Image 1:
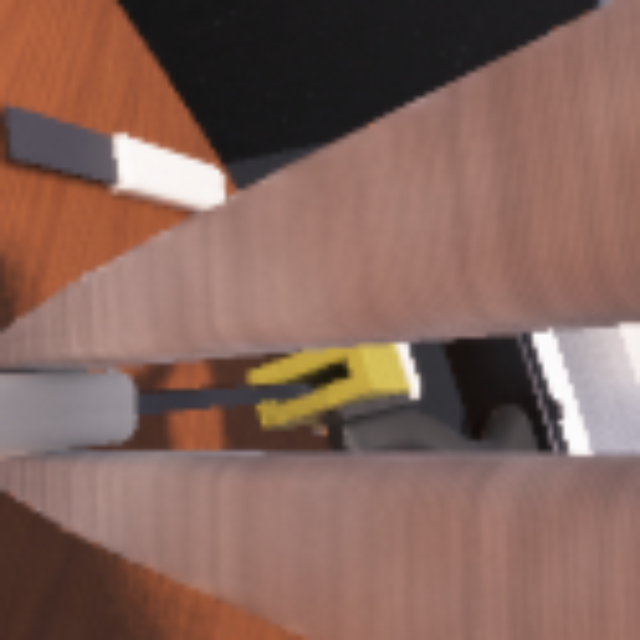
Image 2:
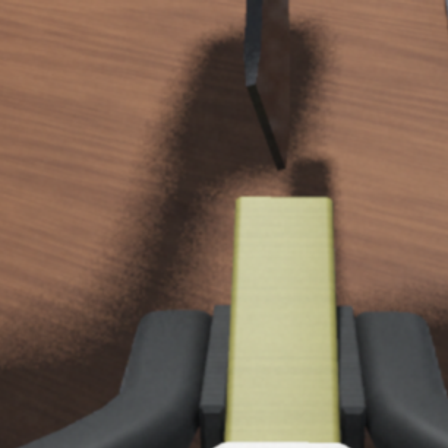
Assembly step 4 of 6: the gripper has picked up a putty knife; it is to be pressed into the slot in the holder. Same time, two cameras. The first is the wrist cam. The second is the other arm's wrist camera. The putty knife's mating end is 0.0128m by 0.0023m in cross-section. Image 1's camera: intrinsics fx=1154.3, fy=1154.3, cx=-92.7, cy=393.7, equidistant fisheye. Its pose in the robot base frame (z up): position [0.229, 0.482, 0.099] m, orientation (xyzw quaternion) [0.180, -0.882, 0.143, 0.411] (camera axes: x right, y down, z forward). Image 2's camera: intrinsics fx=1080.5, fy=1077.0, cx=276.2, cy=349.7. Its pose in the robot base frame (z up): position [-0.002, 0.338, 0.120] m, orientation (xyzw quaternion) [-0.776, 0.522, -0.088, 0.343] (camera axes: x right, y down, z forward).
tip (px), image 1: [276, 391]
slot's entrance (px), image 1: [308, 381]
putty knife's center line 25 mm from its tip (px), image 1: [196, 398]
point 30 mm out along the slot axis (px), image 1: [248, 378]
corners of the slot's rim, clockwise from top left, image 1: [270, 385], [342, 358], [348, 376], [275, 403]
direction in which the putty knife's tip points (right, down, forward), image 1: [0.69, -0.04, 0.72]
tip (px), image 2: [266, 128]
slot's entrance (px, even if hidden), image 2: [283, 264]
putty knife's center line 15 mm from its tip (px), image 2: [268, 65]
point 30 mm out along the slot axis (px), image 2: [284, 91]
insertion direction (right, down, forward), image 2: [-0.01, 0.79, -0.61]
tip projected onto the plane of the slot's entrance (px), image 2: [263, 259]
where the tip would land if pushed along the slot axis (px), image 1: [317, 392]
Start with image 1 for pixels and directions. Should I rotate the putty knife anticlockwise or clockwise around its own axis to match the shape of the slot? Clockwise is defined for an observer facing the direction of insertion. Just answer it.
anticlockwise
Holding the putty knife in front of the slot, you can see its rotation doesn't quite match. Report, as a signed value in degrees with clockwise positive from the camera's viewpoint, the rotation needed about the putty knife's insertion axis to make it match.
-17 degrees
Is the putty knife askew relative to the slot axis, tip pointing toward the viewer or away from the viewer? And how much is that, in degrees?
toward, 6 deg
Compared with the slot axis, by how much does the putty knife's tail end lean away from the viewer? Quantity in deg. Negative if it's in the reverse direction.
6
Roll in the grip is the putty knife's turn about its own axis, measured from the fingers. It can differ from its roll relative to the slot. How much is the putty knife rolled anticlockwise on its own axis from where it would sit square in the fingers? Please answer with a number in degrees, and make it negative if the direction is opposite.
0
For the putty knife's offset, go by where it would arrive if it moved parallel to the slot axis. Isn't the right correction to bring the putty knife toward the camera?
No
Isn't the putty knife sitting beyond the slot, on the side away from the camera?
No
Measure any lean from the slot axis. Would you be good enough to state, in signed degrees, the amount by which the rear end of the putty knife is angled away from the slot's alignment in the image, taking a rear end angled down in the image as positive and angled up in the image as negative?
+3°
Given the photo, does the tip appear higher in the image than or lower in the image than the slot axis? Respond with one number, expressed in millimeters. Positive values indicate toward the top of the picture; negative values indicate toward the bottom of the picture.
-1.8
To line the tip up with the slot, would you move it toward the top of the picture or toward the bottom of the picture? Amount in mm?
up, 1.8 mm
